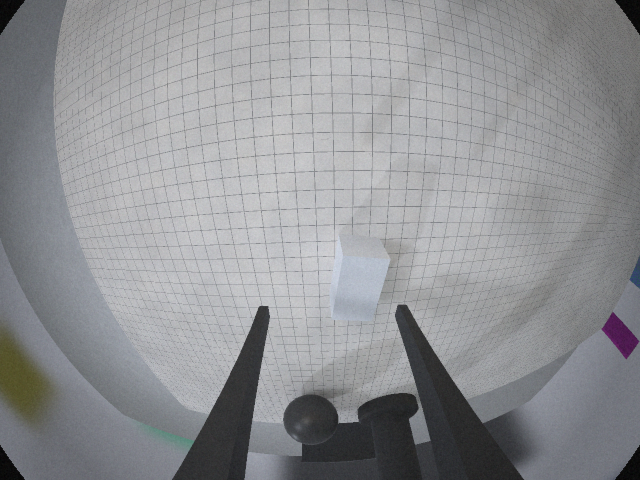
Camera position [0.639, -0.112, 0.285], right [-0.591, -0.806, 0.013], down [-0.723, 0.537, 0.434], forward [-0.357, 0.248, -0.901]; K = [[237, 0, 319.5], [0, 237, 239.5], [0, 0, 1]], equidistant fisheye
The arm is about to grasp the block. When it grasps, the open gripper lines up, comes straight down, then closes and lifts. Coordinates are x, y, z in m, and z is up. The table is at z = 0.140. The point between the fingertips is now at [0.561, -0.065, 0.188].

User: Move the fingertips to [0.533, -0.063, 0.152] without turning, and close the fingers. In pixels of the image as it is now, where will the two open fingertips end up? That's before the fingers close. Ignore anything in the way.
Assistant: [300, 301] and [395, 299]

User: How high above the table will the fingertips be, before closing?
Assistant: 0.012 m

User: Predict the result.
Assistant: It's held firmly, and lifts cleanly.
